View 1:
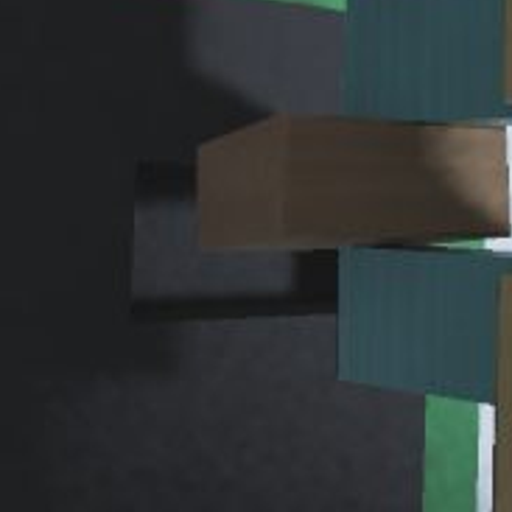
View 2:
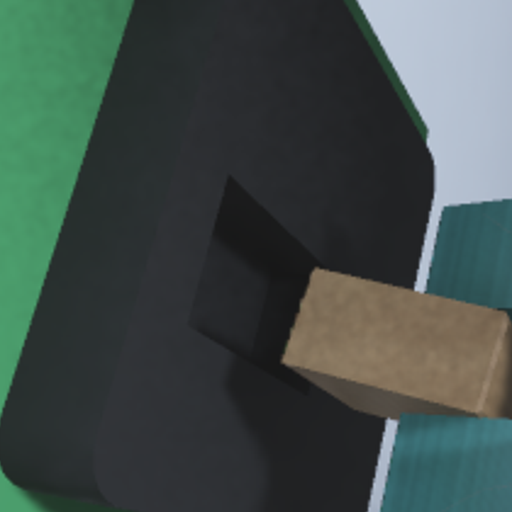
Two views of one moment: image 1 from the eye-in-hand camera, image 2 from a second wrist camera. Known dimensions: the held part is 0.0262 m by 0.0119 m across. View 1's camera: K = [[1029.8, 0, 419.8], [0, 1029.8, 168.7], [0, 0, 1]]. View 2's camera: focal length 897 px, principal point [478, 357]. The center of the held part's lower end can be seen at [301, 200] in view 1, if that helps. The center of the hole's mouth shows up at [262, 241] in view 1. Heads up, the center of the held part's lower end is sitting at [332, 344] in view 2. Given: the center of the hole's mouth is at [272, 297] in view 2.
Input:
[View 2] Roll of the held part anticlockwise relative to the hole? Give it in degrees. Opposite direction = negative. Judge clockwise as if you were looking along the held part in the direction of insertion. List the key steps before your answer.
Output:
Across its leading end, its midline runs from [319, 383] to [345, 306]
Matched to the hole, that would run from [319, 383] to [346, 306]
So it's rolled about 1° anticlockwise
Answer: 1
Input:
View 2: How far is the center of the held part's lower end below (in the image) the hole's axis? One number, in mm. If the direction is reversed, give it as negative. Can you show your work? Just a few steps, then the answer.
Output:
Leading end at [332, 344], hole at [272, 297]
Gap along the axis ≈ 10.3 mm
Pushed straight in, it lands at [262, 336]
Its miss has a component of 39.9 px toward the bottom of the picture
Scale that way ≈ 7.43 px/mm
Offset = 39.9 / 7.43 = 5.4 mm
Answer: 5.4
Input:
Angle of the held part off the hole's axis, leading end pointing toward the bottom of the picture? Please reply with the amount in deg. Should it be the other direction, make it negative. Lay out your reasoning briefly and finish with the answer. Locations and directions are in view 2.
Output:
Leading end at [332, 344]
20 mm back along its center line: [477, 381]
If it were straight, that would be at [479, 361]
The difference has a component of 20.1 px toward the bottom of the picture
At about 8.0 px/mm, that's 20.1 / 8.0 = 2.5 mm
Its back end leans asin(2.5 / 20) = 7° that way, so its leading end points toward the top of the picture
Answer: -7
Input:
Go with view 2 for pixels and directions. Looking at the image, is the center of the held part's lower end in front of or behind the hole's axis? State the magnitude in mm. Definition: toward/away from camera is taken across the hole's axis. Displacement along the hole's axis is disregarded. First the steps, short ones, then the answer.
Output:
View 2: leading end at [332, 344], hole at [272, 297]
View 1: leading end at [301, 200], hole at [262, 241]
Let g be the gap along the axis, d the offset away from view 2's camera, and s the offset downward in view 2
s ≈ 5.4 mm
In view 2 it looks 8.2 mm out along the axis: 0.87 g + 0.49 d - 0.01 s = 8.2
In view 1 it looks 3.9 mm out along the axis: 0.44 g - 0.83 d - 0.35 s = 3.9
Solving: g = 10.3 mm, d = -1.5 mm
Answer: 1.5 mm in front
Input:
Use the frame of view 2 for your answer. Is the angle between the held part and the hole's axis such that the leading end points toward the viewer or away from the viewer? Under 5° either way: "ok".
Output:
ok
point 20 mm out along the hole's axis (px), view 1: [340, 252]
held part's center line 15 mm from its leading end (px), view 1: [360, 187]
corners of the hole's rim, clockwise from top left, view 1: [136, 160], [376, 171], [371, 312], [130, 323]
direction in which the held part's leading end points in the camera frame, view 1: [-0.52, 0.12, 0.85]
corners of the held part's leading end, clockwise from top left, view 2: [311, 272], [374, 333], [350, 404], [280, 358]
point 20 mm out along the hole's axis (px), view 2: [411, 311]
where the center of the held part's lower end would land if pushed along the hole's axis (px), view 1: [264, 198]
